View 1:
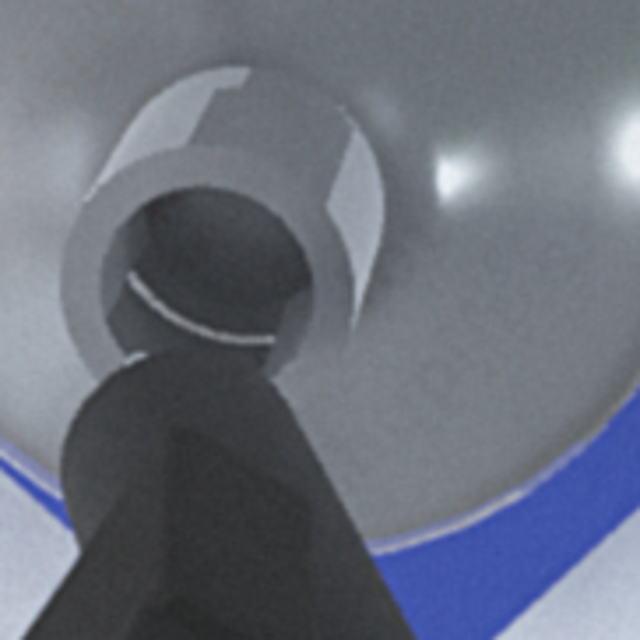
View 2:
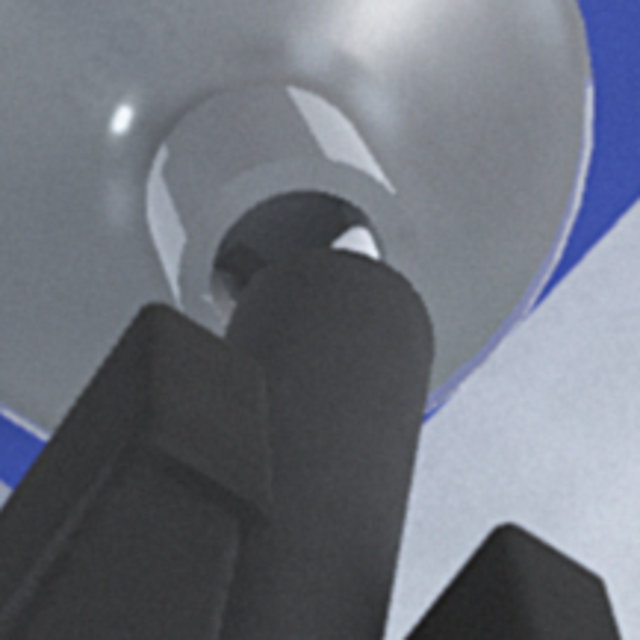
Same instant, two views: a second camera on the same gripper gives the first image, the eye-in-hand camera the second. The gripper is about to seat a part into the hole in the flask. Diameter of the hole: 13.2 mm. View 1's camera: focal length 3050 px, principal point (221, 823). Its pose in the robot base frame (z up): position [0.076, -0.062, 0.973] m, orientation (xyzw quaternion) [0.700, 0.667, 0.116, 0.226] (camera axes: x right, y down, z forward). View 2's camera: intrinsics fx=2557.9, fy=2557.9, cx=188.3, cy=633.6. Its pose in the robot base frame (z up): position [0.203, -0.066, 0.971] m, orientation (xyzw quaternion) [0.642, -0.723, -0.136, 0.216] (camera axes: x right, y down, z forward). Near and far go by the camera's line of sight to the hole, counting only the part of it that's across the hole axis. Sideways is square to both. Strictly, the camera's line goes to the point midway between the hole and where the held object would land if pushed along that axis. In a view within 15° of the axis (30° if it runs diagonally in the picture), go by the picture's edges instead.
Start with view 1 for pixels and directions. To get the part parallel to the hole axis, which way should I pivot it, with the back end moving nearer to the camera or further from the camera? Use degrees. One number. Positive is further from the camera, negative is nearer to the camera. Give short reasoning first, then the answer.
Tip at (140, 368)
10 mm back along its center line: (162, 421)
If it were straight, that would be at (112, 428)
The difference has a component of 24.8 px nearer to the camera
At about 16.21 px/mm, that's 24.8 / 16.21 = 1.5 mm
Its back end leans asin(1.5 / 10) = 9° that way, so its tip points further from the camera
Final answer: +9
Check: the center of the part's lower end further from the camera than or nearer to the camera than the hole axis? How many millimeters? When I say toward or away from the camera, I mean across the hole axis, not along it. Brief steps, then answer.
View 1: tip at (140, 368), hole at (206, 293)
View 2: tip at (358, 240), hole at (299, 276)
Let g be the gap along the axis, d the offset away from view 1's camera, and s the offset to the right in view 1
s ≈ -1.7 mm
In view 1 it looks 5.7 mm out along the axis: 0.35 g + 0.94 d + 0.01 s = 5.7
In view 2 it looks -0.4 mm out along the axis: 0.39 g - 0.59 d - 0.7 s = -0.4
Solving: g = 3.3 mm, d = 4.9 mm
Final answer: Further, 4.9 mm
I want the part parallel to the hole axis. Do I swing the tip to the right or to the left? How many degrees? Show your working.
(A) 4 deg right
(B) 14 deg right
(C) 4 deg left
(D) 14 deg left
Tip at (140, 368)
10 mm back along its center line: (162, 421)
If it were straight, that would be at (112, 428)
The difference has a component of 43.4 px to the right
At about 17.51 px/mm, that's 43.4 / 17.51 = 2.5 mm
Its back end leans asin(2.5 / 10) = 14° that way, so its tip points to the left
Final answer: B
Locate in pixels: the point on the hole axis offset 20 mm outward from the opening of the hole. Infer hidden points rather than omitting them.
(154, 411)
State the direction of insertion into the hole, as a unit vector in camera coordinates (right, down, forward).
[0.14, -0.47, 0.87]
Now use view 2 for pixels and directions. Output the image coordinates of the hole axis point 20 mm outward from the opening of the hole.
(352, 382)
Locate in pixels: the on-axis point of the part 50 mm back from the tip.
(268, 582)
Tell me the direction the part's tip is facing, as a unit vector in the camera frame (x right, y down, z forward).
[0.15, -0.51, 0.85]
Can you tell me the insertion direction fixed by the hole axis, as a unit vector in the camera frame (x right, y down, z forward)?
[-0.14, -0.47, 0.87]
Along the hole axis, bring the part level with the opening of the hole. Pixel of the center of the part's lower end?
(349, 224)
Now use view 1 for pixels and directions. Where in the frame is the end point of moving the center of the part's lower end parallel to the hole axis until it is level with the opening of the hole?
(149, 350)
